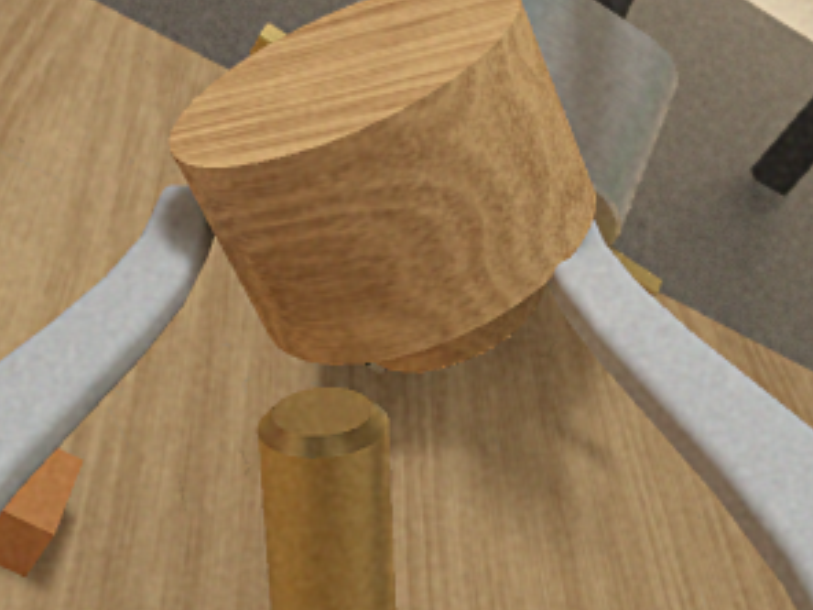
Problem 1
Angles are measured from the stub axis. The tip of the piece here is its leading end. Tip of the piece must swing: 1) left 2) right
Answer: 1
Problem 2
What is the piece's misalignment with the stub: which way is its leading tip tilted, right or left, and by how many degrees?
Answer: Right, 20.6 degrees
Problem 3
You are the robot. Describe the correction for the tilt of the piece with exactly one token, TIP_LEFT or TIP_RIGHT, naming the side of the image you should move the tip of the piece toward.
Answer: TIP_LEFT
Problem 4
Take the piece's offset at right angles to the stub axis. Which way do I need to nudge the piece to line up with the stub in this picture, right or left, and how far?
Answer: Left, 17.2 mm
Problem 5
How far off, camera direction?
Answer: 6.9 mm too close to the camera.
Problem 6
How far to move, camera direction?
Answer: 6.9 mm away from the camera.
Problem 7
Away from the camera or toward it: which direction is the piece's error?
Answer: Toward the camera.
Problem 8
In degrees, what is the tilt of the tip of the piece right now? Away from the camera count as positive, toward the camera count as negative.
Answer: +6.7°
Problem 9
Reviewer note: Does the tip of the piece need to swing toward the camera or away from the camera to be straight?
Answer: The tip needs to swing 6.7° toward the camera.
